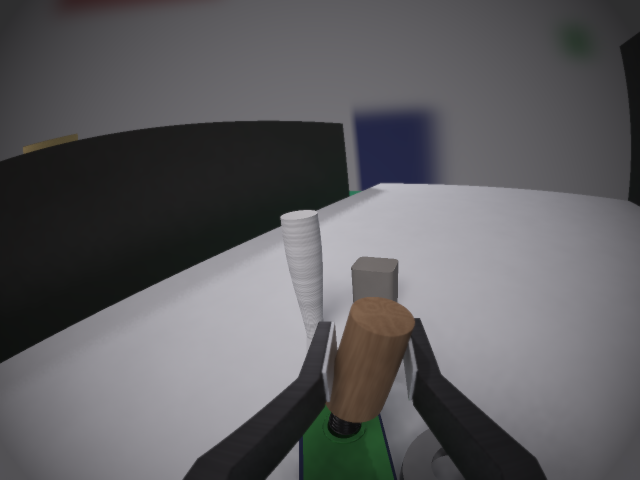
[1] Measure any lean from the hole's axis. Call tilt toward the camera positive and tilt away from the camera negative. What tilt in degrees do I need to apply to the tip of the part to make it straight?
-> +2°
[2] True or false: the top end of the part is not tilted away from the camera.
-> True
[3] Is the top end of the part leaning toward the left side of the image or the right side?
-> Right side
